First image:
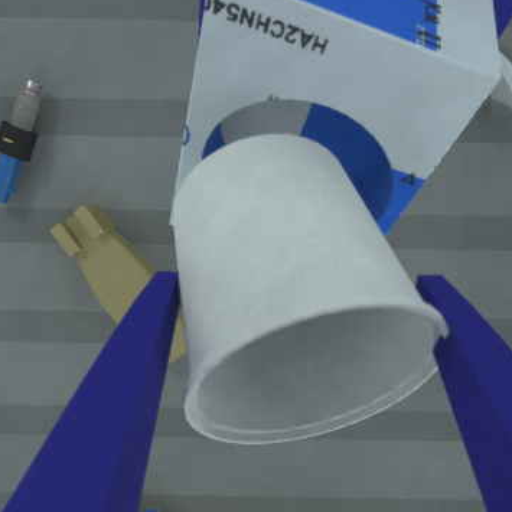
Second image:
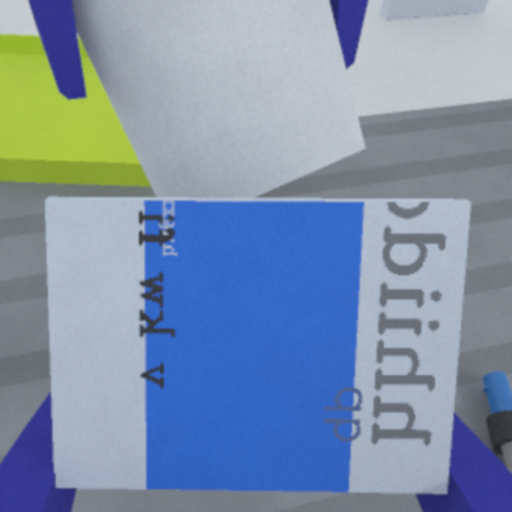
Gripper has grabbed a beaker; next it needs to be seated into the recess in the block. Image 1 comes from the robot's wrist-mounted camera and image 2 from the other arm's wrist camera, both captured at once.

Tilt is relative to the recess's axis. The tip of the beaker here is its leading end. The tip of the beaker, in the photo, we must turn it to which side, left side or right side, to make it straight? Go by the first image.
right
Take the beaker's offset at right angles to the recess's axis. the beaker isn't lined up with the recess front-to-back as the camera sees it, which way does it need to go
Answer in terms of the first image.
forward, toward the camera
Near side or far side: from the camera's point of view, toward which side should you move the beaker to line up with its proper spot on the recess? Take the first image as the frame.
Near side
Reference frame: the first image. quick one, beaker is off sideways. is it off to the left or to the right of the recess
to the left
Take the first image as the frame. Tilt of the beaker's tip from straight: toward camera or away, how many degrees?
Away, 6°
